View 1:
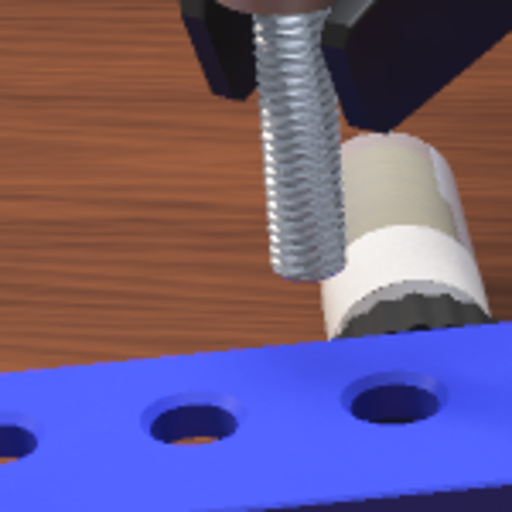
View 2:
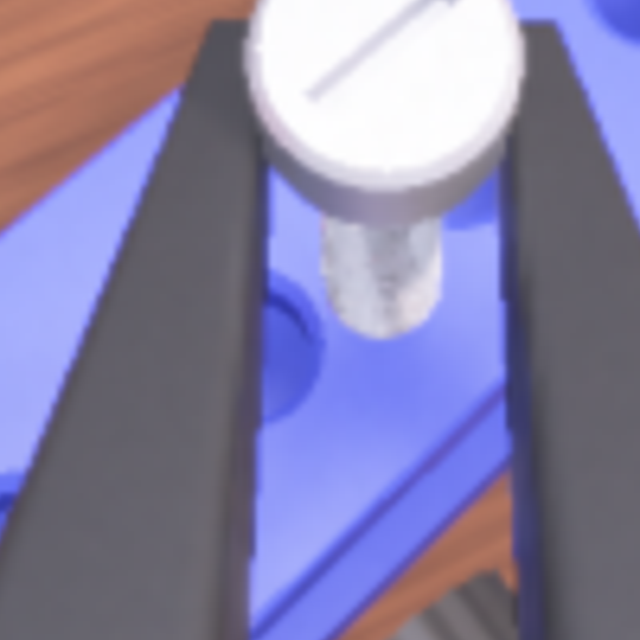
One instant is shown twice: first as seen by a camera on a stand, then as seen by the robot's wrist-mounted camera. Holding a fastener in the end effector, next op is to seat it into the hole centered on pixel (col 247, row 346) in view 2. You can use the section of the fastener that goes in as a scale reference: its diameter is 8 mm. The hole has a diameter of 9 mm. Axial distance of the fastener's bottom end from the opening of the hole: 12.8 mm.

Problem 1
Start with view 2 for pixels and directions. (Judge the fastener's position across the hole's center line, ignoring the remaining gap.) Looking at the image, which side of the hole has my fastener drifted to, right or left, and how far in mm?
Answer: Right, 9.5 mm
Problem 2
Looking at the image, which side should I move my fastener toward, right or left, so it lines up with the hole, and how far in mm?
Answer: Left, 9.5 mm
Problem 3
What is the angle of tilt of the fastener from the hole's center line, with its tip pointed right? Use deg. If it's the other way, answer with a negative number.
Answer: 0
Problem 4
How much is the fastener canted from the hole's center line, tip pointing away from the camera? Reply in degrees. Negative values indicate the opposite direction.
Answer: 0
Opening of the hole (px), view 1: (394, 397)
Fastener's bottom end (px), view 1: (309, 265)
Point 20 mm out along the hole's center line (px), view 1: (386, 221)
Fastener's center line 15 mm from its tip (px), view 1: (300, 131)
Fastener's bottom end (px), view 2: (380, 280)
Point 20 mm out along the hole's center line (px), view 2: (233, 244)
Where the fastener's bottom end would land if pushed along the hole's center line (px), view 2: (380, 343)
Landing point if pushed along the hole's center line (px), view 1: (316, 375)
